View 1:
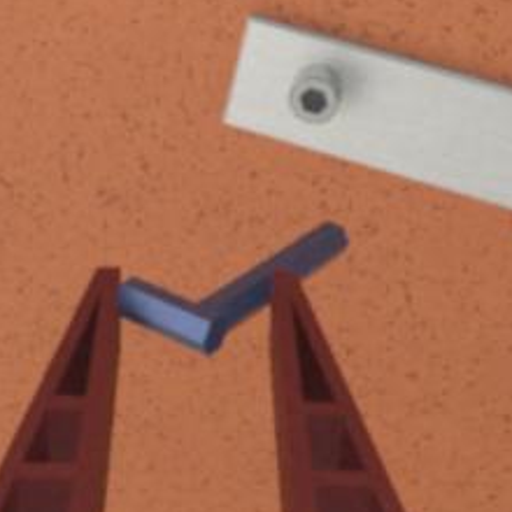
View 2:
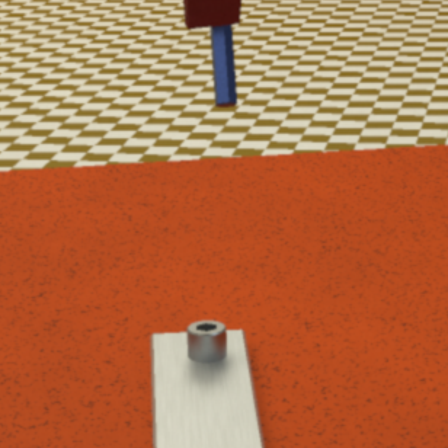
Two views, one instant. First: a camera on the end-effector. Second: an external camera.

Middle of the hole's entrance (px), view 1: (313, 101)
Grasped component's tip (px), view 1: (334, 237)
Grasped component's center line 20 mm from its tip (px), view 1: (259, 286)
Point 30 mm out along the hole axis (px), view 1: (293, 169)
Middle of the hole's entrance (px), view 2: (206, 327)
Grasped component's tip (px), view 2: (226, 105)
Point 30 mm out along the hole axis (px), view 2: (202, 213)
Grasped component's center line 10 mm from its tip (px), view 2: (223, 64)
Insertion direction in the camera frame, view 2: [0.03, 0.95, 0.32]
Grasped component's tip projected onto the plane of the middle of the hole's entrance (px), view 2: (233, 339)
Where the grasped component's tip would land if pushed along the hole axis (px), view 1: (365, 84)

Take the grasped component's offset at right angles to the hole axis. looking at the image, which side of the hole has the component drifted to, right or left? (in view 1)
right

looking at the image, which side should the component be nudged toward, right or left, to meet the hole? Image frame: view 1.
left

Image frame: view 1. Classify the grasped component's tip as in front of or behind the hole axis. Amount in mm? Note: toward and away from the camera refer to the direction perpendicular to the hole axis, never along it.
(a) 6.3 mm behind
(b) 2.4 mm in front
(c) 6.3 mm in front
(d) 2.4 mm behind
c

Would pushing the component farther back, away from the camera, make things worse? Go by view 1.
No

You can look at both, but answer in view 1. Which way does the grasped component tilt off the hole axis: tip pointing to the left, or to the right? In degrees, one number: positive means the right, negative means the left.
25

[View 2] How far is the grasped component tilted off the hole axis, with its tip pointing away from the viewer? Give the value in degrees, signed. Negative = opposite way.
-25
